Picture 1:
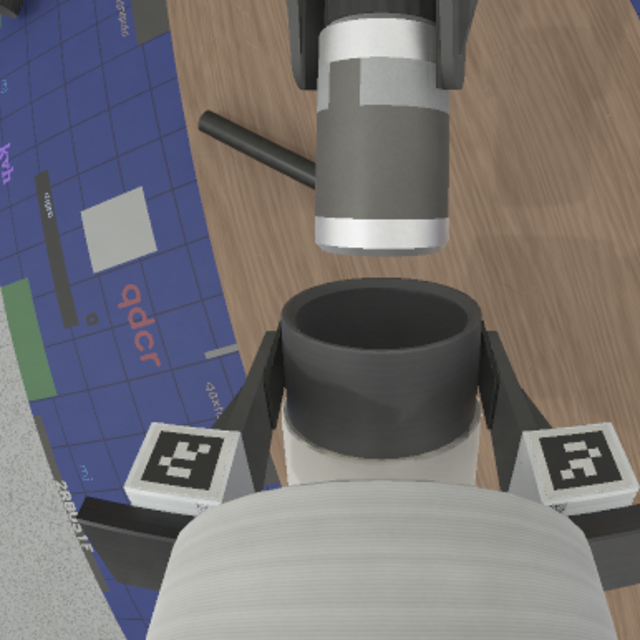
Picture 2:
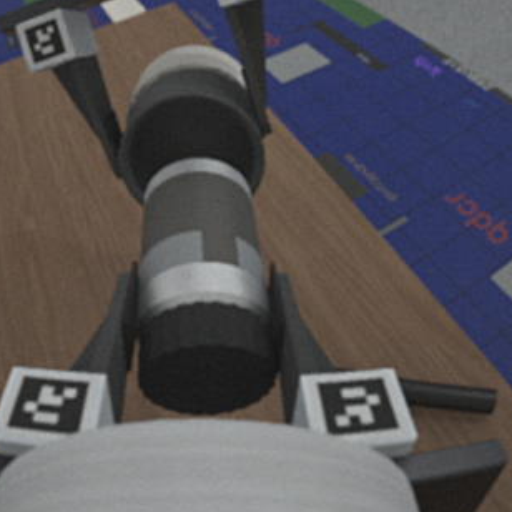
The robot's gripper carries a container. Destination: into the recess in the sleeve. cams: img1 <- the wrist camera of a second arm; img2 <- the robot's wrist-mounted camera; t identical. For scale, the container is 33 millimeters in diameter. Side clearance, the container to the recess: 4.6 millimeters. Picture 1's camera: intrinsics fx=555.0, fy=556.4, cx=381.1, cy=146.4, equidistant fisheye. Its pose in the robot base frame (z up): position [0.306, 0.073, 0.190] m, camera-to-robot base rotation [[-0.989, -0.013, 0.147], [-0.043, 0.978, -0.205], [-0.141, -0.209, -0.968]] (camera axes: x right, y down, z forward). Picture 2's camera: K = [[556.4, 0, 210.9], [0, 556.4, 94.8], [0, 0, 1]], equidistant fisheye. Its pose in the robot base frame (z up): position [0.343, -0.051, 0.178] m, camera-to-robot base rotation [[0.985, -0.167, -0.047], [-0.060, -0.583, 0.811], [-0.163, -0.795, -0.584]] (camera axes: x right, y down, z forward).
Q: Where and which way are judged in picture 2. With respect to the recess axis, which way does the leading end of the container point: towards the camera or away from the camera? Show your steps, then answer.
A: If it were straight, the container would be seen about 29° from end-on
It's seen about 39° from end-on
Its back end leans 39 - 29 = 10° away from the camera, so its leading end points towards the camera
Answer: Towards

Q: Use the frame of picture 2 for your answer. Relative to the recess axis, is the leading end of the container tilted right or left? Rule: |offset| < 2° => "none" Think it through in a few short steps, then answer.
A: Leading end at (197, 197)
50 mm back along its center line: (204, 324)
If it were straight, that would be at (195, 300)
The difference has a component of 10.4 px right
At about 4.18 px/mm, that's 10.4 / 4.18 = 2.5 mm
Its back end leans asin(2.5 / 50) = 3° that way, so its leading end points left
Answer: Left

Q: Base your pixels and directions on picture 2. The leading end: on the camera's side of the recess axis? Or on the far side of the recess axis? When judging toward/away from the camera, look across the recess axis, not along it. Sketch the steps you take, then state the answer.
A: Picture 2: leading end at (197, 197), recess at (191, 163)
Picture 1: leading end at (381, 249), recess at (381, 308)
Let g be the gap along the axis, d the offset away from picture 2's camera, and s the offset to the right in picture 2
s ≈ 2.2 mm
In picture 2 it looks 10.9 mm out along the axis: 0.44 g + 0.9 d - 0.01 s = 10.9
In picture 1 it looks 14.5 mm out along the axis: 0.93 g + 0.35 d + 0.13 s = 14.5
Solving: g = 13.1 mm, d = 5.7 mm
Answer: Far side

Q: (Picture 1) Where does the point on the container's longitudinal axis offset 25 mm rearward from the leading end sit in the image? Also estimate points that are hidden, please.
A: (382, 149)

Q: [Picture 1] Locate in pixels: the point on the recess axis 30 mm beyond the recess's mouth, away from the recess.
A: (381, 186)

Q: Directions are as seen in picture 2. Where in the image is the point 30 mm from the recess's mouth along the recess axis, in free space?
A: (189, 209)

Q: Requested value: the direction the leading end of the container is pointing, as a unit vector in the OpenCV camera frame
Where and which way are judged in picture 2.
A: [-0.05, -0.47, 0.88]

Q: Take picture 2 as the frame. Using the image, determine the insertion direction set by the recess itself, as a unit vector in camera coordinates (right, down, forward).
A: [-0.01, -0.32, 0.95]

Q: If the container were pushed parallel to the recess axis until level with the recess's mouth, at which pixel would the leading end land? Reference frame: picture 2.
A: (198, 178)

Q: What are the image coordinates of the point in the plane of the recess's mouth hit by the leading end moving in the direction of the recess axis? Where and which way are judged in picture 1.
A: (381, 299)
